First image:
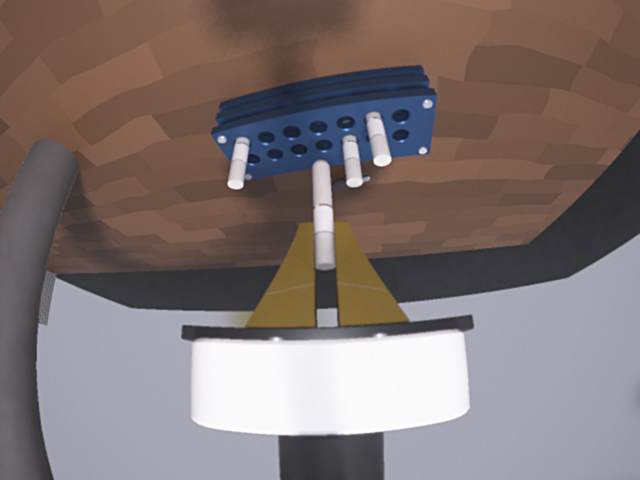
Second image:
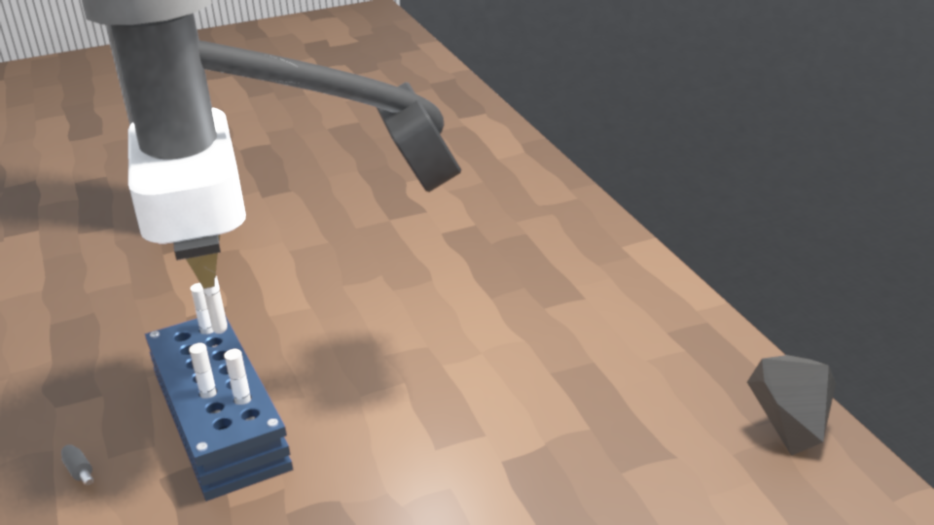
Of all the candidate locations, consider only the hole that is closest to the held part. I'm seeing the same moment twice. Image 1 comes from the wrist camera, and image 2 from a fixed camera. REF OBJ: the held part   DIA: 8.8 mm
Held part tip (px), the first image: (320, 162)
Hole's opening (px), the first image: (318, 127)
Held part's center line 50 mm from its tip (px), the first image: (324, 251)
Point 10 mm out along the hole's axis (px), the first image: (318, 139)
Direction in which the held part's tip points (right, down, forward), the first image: [-0.04, -0.91, 0.41]
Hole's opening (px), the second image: (227, 368)
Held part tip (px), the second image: (220, 332)
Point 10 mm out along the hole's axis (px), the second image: (224, 355)
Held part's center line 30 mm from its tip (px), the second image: (210, 289)
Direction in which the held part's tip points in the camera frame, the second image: [0.06, 0.85, 0.53]
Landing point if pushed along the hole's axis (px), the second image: (228, 368)
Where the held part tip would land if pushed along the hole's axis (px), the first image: (319, 127)
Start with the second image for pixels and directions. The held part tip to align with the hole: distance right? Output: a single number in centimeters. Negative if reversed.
-0.05
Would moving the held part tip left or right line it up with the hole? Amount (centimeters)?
Left, 0.05 cm
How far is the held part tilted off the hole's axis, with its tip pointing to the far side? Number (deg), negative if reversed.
0
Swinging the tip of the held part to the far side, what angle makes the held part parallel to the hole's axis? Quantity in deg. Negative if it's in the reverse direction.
0
